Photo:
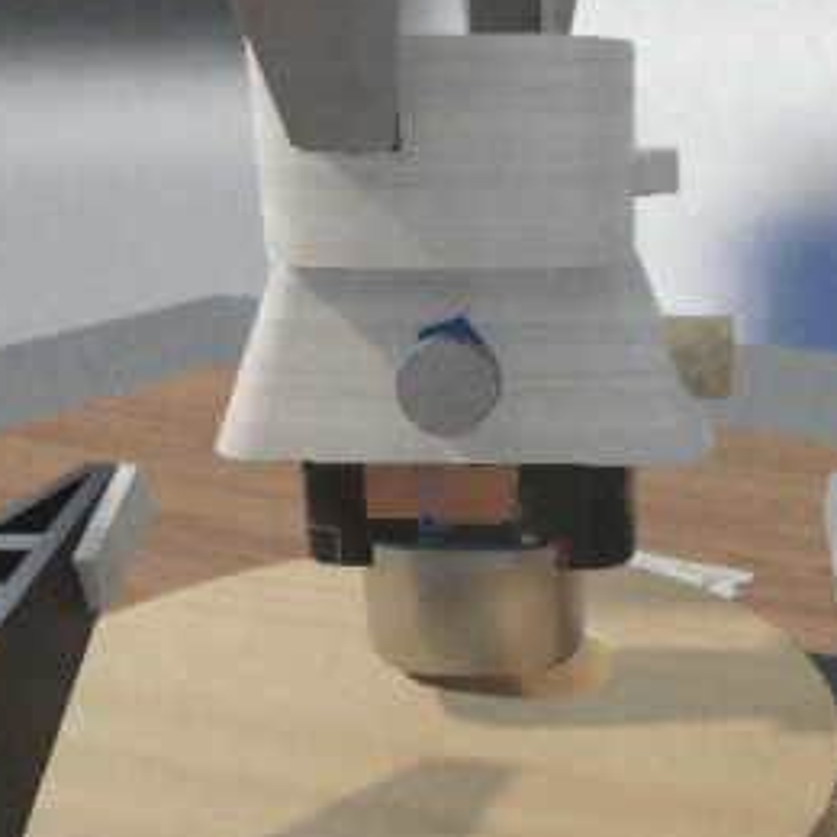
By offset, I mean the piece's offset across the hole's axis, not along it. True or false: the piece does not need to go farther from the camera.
False
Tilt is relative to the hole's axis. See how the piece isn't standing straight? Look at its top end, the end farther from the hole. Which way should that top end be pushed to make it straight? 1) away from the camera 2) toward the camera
2
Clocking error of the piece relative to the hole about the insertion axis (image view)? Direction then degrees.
CCW 14 deg
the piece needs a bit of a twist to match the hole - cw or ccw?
cw
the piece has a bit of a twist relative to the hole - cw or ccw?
ccw
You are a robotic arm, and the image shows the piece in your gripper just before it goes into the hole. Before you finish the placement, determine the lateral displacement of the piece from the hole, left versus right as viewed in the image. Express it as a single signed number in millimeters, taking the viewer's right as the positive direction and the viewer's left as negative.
-4 mm
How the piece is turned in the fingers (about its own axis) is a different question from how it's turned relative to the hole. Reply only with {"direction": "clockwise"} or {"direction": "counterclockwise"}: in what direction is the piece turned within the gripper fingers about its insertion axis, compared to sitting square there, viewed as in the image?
{"direction": "counterclockwise"}
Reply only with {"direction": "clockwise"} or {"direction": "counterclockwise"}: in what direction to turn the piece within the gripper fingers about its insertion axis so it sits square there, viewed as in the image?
{"direction": "clockwise"}
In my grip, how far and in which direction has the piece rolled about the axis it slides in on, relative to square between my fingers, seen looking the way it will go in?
14° counterclockwise
